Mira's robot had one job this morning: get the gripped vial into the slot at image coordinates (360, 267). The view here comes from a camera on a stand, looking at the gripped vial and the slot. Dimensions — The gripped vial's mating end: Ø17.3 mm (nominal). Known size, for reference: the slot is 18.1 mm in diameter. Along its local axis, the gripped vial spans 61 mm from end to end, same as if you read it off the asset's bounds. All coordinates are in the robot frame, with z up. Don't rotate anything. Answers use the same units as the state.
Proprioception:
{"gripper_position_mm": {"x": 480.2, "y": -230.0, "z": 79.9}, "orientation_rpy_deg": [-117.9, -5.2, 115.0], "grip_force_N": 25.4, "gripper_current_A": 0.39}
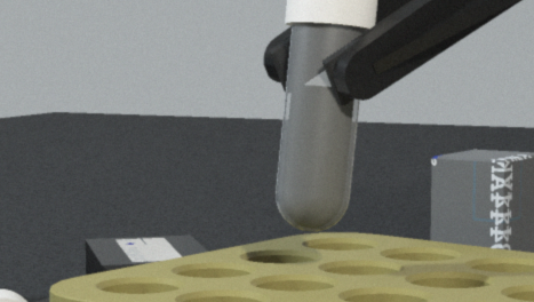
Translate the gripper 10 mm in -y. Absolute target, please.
{"x": 480.2, "y": -240.0, "z": 79.9}
